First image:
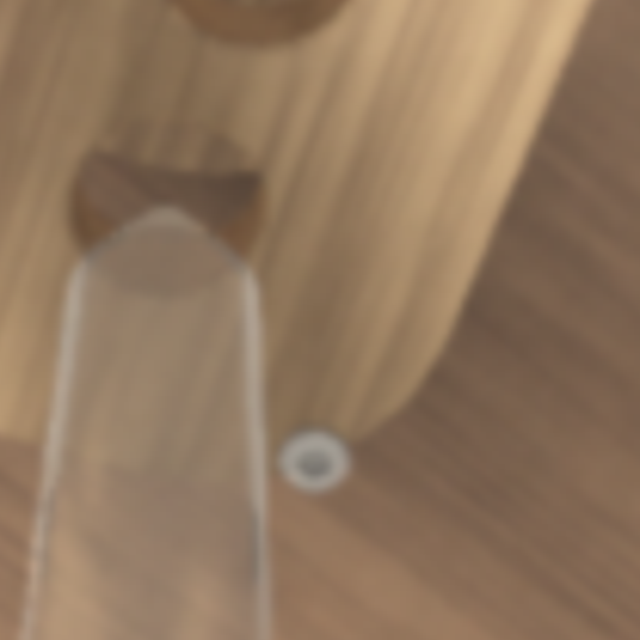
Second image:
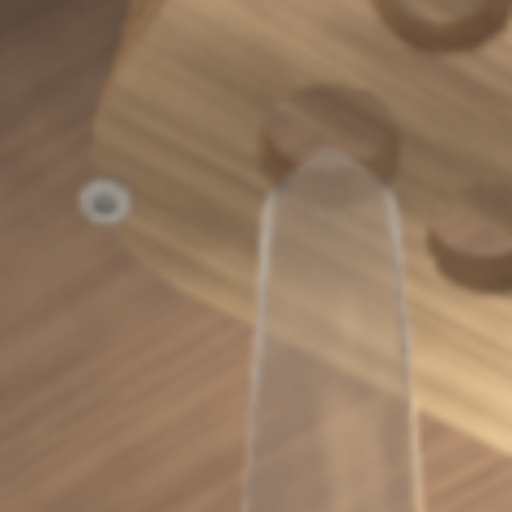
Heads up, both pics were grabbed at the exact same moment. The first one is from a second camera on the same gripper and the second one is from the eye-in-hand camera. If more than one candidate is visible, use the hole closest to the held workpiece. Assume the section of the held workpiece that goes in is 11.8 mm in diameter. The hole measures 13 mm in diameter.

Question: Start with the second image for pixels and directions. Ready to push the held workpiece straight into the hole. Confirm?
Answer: Yes. It's lined up and straight, so push it straight in.

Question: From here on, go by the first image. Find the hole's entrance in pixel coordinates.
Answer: [167, 210]

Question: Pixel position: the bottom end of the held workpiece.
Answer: [167, 226]

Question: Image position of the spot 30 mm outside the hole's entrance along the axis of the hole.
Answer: [154, 470]

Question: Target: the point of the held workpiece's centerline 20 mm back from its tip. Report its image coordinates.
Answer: [158, 393]

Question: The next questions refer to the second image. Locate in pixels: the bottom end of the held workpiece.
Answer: [330, 161]

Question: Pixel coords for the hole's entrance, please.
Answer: [330, 149]

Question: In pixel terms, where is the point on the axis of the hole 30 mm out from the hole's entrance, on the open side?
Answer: [332, 343]

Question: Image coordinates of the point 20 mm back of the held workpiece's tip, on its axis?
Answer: [331, 285]

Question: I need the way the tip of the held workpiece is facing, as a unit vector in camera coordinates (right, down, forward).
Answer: [-0.06, -0.43, 0.90]

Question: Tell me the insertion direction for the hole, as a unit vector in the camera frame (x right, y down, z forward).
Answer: [-0.06, -0.43, 0.90]

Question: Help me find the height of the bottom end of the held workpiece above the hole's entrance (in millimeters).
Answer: 2

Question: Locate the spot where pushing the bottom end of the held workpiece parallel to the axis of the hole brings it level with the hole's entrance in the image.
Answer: [330, 149]

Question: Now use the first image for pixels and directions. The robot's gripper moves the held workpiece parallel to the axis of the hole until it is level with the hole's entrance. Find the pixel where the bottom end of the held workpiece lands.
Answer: [167, 210]
